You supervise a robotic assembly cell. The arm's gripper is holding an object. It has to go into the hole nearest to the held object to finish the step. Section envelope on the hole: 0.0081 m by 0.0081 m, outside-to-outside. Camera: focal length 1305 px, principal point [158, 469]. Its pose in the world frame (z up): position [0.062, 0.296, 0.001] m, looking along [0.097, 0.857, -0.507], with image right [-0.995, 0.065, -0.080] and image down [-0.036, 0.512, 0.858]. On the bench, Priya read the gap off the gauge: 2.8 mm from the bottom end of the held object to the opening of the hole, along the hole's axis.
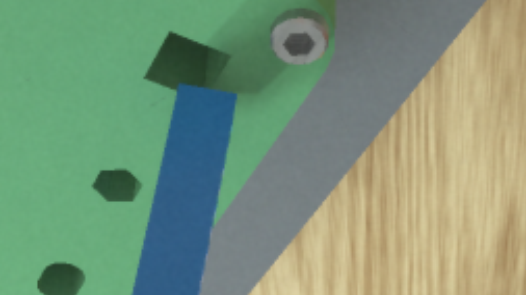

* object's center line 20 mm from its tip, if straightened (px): [194, 234]
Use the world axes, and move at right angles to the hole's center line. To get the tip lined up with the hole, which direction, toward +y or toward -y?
-y
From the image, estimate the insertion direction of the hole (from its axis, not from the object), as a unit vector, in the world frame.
[0.00, 0.00, -1.00]
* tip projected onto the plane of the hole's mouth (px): [206, 92]
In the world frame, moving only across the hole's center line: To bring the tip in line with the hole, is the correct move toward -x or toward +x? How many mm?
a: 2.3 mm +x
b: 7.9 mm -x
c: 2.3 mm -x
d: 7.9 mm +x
a
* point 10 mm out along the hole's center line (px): [181, 127]
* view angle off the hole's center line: 42.4 degrees
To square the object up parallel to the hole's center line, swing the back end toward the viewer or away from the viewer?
toward
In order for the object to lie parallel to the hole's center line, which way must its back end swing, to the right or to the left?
right
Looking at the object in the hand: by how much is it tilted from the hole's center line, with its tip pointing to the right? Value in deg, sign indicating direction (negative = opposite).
5.2
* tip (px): [205, 109]
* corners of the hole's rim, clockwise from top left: [169, 31], [231, 55], [203, 101], [143, 78]
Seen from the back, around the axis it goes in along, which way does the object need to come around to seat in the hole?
Clockwise
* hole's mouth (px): [187, 67]
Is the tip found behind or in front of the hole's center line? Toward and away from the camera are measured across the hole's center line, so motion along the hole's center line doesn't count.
behind
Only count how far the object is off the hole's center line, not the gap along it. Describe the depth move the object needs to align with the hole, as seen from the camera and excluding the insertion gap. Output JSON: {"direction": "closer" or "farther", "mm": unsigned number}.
{"direction": "closer", "mm": 3.8}
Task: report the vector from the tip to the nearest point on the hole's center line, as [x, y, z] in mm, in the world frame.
[2.3, -4.1, 0.0]
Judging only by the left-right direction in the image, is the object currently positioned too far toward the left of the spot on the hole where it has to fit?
No
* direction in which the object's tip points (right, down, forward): [0.17, -0.88, 0.45]
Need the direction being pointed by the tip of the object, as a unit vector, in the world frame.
[-0.10, -0.05, -0.99]
